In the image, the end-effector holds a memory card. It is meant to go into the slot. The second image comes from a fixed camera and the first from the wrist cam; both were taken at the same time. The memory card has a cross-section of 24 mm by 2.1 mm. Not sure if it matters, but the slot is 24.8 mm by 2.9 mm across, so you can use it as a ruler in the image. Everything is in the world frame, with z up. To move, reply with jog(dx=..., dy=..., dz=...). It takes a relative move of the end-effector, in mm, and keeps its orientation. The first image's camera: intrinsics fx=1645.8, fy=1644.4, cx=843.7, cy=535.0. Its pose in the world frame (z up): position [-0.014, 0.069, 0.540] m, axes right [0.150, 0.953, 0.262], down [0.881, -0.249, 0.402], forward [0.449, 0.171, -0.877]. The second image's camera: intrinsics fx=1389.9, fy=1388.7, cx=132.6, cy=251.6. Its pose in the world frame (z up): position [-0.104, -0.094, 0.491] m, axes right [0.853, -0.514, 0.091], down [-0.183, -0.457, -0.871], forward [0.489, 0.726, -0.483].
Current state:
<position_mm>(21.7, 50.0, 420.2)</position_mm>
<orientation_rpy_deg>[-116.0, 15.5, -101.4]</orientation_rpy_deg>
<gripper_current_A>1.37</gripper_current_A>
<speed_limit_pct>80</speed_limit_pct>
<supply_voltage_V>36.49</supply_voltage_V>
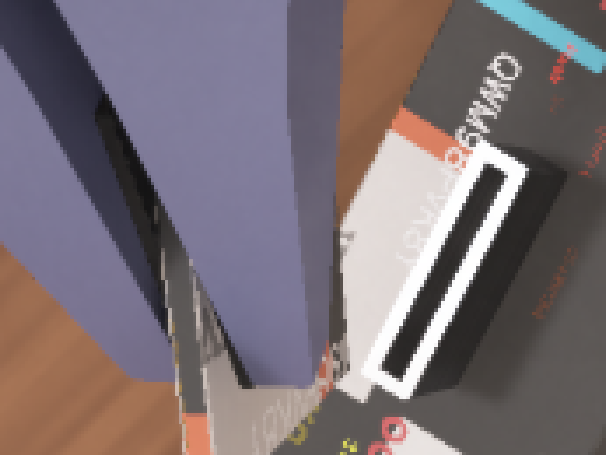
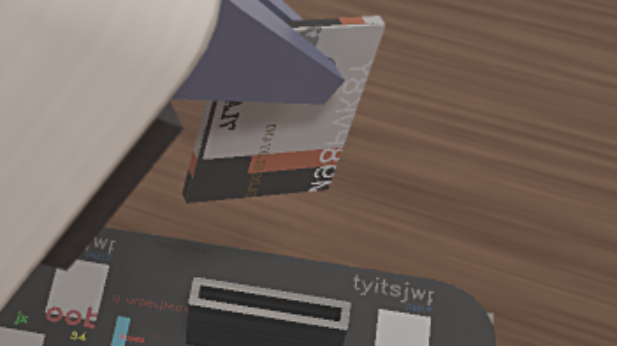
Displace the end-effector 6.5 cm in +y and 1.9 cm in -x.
jog(dx=-19.0, dy=65.0, dz=0.0)
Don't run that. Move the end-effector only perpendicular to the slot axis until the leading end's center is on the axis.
jog(dx=3.7, dy=-3.1, dz=0.0)
